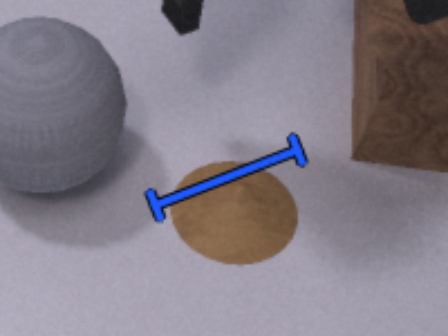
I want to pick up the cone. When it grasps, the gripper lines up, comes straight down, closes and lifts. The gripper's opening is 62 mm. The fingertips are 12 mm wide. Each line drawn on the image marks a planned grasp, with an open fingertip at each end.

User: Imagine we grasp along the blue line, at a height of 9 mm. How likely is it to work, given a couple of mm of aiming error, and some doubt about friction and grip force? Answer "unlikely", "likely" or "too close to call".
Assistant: unlikely
